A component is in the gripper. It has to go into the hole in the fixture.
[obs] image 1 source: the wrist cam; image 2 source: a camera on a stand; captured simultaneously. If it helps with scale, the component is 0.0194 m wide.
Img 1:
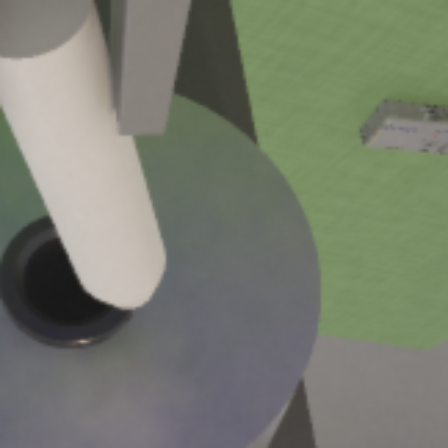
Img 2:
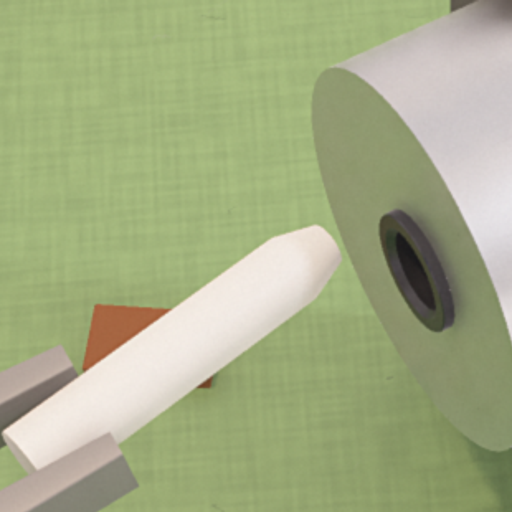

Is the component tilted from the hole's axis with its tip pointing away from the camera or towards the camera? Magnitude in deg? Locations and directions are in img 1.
1 degree away
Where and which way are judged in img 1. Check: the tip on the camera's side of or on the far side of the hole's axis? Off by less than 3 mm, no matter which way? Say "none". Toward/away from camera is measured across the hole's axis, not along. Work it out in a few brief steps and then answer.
Img 1: tip at [129, 283], hole at [70, 274]
Img 2: tip at [327, 244], hole at [410, 274]
Let g be the gap along the axis, d the offset away from img 1's camera, and s the offset to the right in img 1
s ≈ 13.8 mm
In img 1 it looks -1.9 mm out along the axis: 0.44 g + 0.9 d - 0.05 s = -1.9
In img 2 it looks 16.5 mm out along the axis: 0.96 g + 0.26 d + 0.11 s = 16.5
Solving: g = 18.4 mm, d = -10.3 mm
Final answer: camera's side
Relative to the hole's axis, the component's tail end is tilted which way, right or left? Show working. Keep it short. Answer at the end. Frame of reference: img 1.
Tip at [129, 283]
50 mm back along its center line: [87, 170]
If it were straight, that would be at [142, 165]
The difference has a component of 54.3 px left
At about 5.39 px/mm, that's 54.3 / 5.39 = 10.1 mm
Its tail end leans asin(10.1 / 50) = 12° that way, so its tip points right
Final answer: left
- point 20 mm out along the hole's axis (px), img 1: [70, 235]
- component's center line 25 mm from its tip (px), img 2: [254, 297]
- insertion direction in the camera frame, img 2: [0.87, -0.45, 0.21]
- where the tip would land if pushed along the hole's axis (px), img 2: [387, 215]
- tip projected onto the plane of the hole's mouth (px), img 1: [125, 317]
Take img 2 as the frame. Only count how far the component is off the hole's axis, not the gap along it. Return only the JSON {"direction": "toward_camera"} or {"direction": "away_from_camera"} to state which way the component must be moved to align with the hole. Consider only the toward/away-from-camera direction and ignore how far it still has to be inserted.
{"direction": "away_from_camera"}
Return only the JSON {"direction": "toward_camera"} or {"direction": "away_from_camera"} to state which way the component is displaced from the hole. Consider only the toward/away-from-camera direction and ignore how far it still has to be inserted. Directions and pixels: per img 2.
{"direction": "toward_camera"}
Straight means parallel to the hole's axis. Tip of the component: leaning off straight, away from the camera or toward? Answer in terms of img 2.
Away
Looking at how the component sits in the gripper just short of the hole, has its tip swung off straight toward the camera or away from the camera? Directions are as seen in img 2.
Its tip has swung 6° away from the camera.
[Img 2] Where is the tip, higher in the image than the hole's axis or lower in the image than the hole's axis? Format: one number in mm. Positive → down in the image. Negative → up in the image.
-16.8
